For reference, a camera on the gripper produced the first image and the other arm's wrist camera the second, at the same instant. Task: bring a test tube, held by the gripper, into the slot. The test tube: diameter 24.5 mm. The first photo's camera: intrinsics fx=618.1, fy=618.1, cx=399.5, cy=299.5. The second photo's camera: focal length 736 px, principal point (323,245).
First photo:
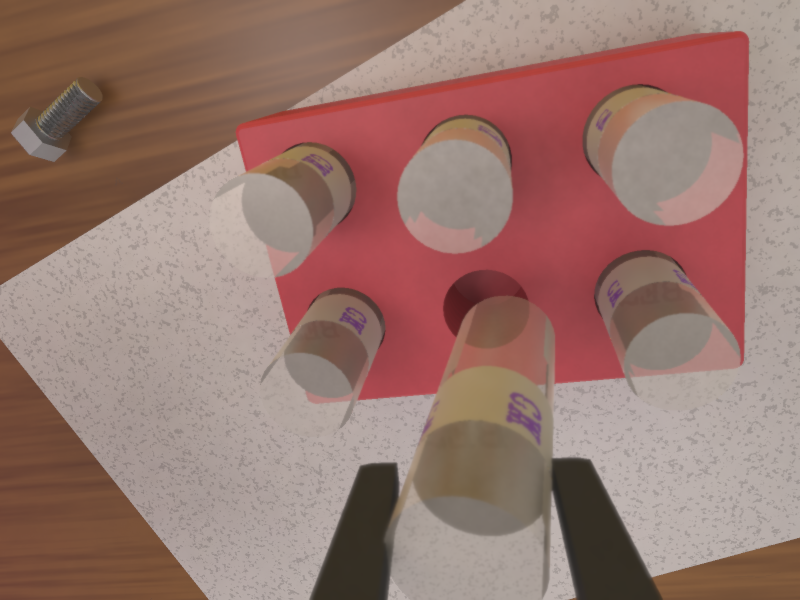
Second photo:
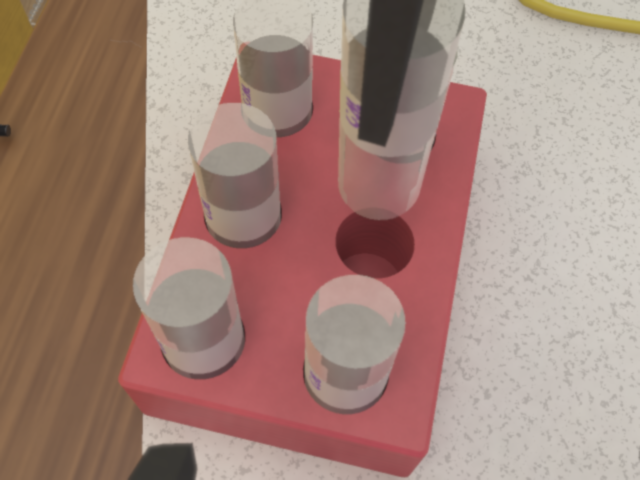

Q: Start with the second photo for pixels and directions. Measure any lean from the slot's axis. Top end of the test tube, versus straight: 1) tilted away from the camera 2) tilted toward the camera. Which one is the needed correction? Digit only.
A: 1
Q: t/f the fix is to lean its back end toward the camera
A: false
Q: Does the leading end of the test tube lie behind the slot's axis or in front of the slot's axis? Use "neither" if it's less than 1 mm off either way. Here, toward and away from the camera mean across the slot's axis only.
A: Behind
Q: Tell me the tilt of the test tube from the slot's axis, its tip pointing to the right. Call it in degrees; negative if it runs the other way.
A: +1
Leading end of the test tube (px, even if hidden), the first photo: (506,338)
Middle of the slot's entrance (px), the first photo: (485,310)
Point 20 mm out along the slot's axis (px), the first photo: (484,339)
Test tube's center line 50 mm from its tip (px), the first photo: (485,452)
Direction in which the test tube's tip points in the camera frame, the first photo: [0.24, -0.37, 0.90]
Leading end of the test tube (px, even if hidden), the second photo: (379,183)
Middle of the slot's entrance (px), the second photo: (375,242)
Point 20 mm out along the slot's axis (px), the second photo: (381,212)
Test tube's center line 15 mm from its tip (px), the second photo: (382,159)
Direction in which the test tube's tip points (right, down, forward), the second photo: [0.01, 0.37, 0.93]
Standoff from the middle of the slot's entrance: 25.6 mm
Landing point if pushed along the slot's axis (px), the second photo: (371,224)
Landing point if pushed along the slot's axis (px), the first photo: (505,300)
